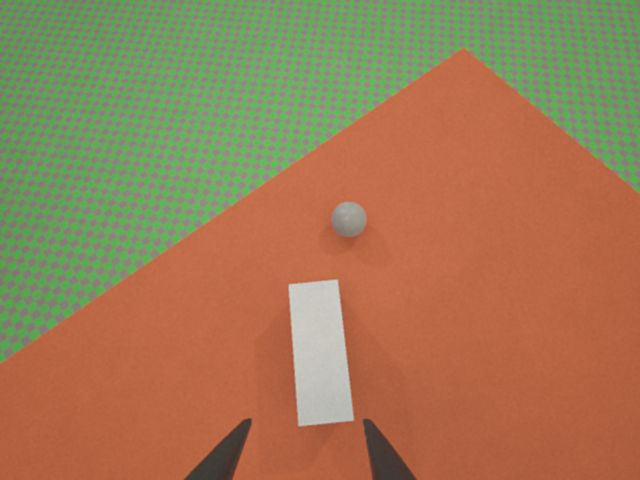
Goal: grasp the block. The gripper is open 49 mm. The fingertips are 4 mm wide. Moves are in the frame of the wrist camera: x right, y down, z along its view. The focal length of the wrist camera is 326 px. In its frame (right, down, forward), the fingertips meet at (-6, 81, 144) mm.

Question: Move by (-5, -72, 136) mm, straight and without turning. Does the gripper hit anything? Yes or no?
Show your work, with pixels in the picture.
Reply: Path of the gripper's tip: (307, 421) to (307, 249)
Height above the table: 162 mm to 55 mm
Nothing is in the way.
Answer: No

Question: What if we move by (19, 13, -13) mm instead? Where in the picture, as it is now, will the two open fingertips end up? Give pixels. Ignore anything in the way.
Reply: (293, 471) and (414, 471)

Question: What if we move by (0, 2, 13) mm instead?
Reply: (257, 410) and (359, 410)

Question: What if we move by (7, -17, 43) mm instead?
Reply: (280, 351) and (365, 350)

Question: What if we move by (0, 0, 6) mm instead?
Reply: (254, 415) and (361, 415)

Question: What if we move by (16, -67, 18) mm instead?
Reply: (292, 267) and (390, 266)

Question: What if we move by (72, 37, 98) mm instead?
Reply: (375, 398) and (441, 398)

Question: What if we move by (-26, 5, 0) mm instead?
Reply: (192, 433) and (302, 433)

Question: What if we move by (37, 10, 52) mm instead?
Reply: (330, 390) and (412, 390)
